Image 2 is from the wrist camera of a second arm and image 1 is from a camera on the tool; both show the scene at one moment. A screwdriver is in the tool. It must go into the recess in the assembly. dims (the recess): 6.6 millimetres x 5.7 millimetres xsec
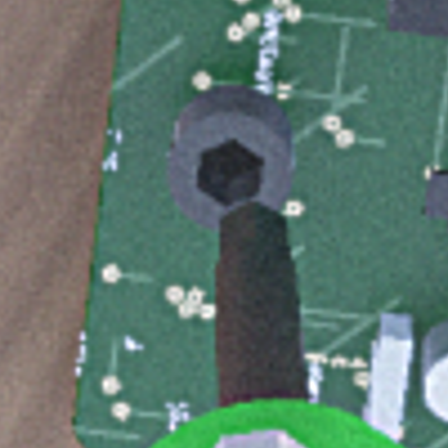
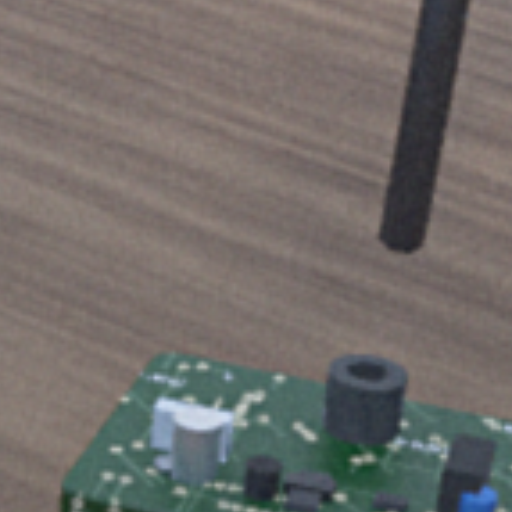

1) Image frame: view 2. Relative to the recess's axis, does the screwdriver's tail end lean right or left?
right
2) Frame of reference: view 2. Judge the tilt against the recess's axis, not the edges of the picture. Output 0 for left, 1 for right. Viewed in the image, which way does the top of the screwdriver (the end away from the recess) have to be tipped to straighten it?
0
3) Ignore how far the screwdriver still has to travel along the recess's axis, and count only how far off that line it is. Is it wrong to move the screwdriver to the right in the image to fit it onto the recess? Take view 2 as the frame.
Yes
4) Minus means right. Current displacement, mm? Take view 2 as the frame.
-2.0 mm
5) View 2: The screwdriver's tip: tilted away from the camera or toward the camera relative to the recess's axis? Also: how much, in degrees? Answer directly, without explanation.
away, 3°
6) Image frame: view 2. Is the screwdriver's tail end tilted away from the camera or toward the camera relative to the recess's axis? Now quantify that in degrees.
toward, 3°
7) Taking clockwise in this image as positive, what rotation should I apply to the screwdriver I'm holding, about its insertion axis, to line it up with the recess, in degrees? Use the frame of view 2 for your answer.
+8°
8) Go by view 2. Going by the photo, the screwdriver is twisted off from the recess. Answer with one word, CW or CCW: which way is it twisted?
CCW
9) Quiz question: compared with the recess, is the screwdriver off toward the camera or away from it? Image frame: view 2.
Toward it
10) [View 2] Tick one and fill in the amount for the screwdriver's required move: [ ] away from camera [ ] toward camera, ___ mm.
Away from camera, 2.7 mm
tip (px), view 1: x=252, y=234
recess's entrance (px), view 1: x=229, y=173
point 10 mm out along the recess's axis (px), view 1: x=225, y=212
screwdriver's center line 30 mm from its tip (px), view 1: x=262, y=371
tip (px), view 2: x=400, y=245
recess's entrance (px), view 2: x=368, y=371
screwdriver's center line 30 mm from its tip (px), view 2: x=439, y=36
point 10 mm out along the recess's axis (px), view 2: x=377, y=306
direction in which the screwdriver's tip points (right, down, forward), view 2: [-0.16, 0.88, 0.46]
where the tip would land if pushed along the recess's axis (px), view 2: x=381, y=381
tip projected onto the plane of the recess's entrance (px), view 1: x=259, y=151
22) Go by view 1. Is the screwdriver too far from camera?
No
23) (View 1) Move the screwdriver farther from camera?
Yes
